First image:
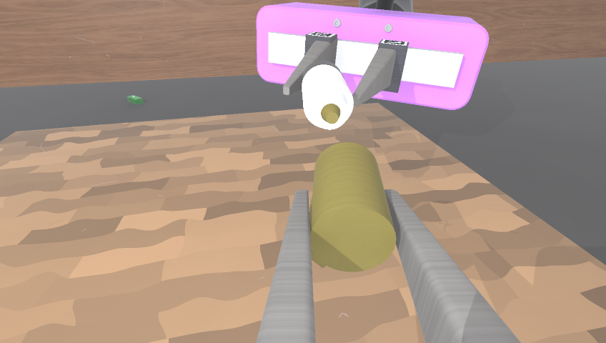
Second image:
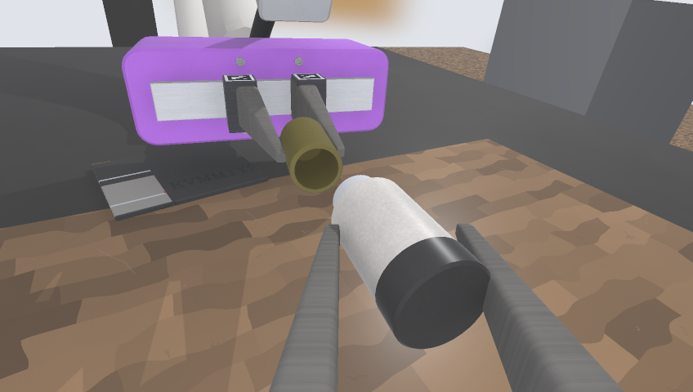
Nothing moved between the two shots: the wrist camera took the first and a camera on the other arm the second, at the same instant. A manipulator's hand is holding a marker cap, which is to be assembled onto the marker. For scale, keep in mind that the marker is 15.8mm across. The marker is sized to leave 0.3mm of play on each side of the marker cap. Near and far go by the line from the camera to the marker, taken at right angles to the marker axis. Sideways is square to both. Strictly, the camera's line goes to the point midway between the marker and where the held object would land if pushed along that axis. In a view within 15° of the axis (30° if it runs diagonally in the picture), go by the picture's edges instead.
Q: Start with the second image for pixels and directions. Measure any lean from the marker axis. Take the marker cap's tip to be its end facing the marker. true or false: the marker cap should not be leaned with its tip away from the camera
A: false

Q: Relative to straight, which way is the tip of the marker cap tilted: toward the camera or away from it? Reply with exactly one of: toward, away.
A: toward

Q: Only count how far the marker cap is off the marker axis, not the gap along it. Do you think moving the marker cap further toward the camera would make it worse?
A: No

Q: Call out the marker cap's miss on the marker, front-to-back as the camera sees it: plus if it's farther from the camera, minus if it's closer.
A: +4.2 mm

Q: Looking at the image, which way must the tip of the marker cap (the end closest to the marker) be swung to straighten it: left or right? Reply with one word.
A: right

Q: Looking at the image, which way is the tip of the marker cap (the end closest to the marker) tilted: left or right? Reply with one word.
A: left

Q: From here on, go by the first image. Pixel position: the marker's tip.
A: (332, 118)

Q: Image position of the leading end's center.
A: (345, 170)

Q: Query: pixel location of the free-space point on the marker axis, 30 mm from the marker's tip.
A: (342, 155)

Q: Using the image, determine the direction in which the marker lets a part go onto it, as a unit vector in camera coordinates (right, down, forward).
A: [-0.03, -0.51, 0.86]

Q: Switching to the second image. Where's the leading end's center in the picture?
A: (316, 169)

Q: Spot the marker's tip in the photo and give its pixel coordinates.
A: (349, 188)

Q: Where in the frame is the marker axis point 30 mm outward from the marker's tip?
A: (320, 152)

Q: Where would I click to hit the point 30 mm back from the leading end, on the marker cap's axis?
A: (303, 141)

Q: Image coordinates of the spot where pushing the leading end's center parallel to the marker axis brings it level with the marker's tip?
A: (343, 207)

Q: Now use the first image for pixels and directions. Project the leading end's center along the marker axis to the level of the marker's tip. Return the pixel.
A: (335, 133)
